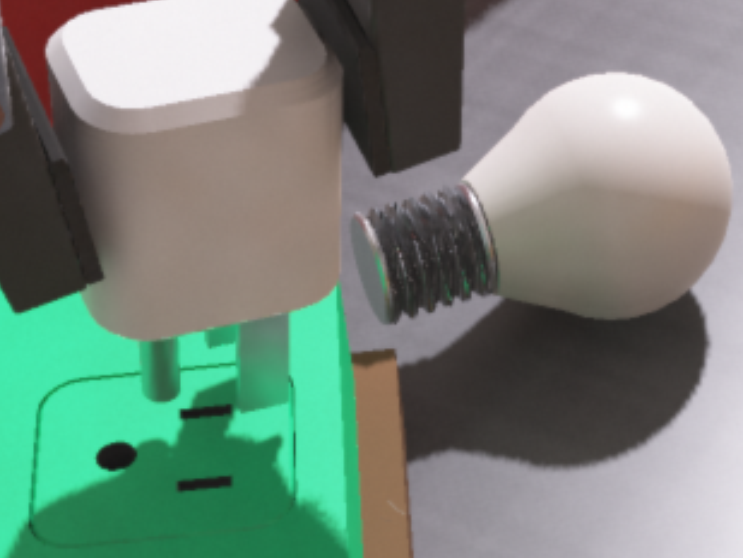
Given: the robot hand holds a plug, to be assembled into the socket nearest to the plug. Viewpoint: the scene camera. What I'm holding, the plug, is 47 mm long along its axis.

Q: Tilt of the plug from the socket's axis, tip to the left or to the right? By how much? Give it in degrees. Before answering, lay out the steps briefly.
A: Tip at (207, 382)
30 mm back along its center line: (199, 179)
If it were straight, that would be at (164, 183)
The difference has a component of 35.2 px to the right
At about 8.87 px/mm, that's 35.2 / 8.87 = 4.0 mm
Its back end leans asin(4.0 / 30) = 8° that way, so its tip points to the left
=> Left, 8 deg
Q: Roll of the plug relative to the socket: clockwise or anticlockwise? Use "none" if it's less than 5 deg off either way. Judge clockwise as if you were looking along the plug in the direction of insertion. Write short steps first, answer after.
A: Across its tip, its midline runs from (143, 396) to (270, 368)
Matched to the socket, that would run from (140, 382) to (274, 382)
So it's rolled about 19° anticlockwise
=> Anticlockwise
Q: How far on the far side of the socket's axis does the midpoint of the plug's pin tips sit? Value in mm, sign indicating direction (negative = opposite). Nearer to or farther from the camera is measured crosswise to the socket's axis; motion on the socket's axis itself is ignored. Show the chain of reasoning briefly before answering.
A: Tip at (207, 382), socket at (163, 451)
Gap along the axis ≈ 4.3 mm
Pushed straight in, it lands at (212, 408)
Its miss has a component of 31.6 px further from the camera
Scale that way ≈ 5.49 px/mm
Offset = 31.6 / 5.49 = 5.8 mm
=> +5.8
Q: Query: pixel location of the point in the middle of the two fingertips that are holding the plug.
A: (208, 164)
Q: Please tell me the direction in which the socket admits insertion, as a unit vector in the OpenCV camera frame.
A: [0.08, 0.62, 0.78]
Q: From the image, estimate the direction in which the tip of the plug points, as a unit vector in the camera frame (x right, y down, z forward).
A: [-0.05, 0.64, 0.77]
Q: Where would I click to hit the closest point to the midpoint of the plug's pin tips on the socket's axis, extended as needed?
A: (157, 425)
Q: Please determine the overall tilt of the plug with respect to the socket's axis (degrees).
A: 8 deg
